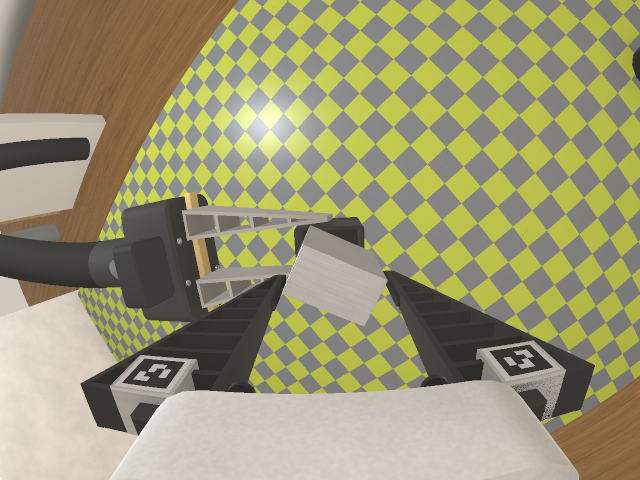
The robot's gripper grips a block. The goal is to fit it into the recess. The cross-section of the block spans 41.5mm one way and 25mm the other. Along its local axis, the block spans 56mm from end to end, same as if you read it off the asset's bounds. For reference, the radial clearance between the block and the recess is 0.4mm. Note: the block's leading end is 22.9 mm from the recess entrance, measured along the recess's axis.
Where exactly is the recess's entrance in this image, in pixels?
(329, 249)

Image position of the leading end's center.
(333, 257)

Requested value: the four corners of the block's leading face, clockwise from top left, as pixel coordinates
(310, 225), (373, 252), (355, 288), (294, 262)

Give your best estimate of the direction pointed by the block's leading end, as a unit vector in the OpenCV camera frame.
[0.01, -0.18, 0.98]

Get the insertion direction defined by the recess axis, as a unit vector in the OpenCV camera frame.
[0.01, -0.18, 0.98]

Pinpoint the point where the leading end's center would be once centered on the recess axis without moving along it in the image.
(329, 257)

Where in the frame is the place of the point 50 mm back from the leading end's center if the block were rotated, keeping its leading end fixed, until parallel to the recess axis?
(334, 283)

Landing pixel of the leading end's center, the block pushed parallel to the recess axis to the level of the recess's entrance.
(333, 249)

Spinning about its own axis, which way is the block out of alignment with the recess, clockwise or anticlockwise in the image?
It's out clockwise.

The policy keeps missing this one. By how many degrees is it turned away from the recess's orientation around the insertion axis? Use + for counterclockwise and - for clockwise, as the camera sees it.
-25.9°

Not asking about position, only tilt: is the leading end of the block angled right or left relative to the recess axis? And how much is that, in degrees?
0.0°

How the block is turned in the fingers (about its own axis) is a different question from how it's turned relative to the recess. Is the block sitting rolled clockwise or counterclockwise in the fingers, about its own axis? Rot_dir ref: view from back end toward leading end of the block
Clockwise

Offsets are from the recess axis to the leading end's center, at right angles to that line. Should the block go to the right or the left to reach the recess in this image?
The left
